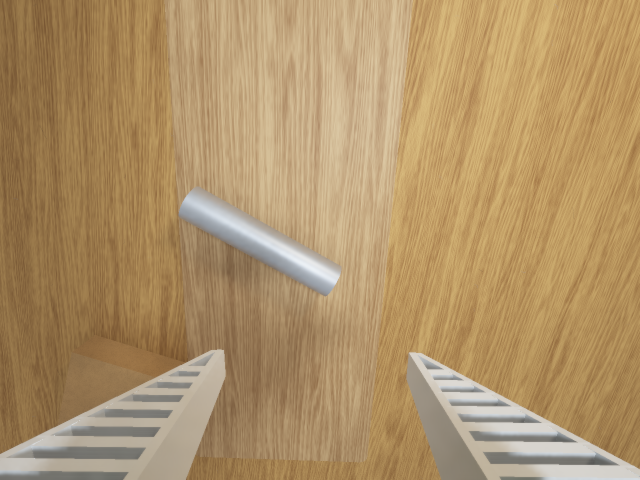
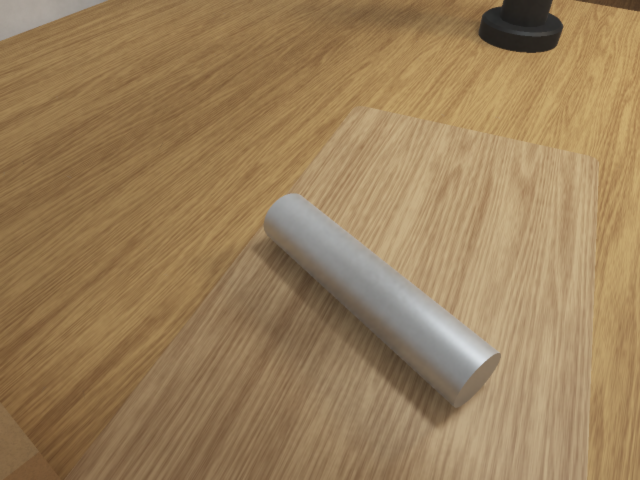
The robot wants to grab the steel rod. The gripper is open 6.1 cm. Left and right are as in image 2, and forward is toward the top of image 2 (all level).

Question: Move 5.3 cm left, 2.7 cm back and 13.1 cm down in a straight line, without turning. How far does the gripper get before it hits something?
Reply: All the way
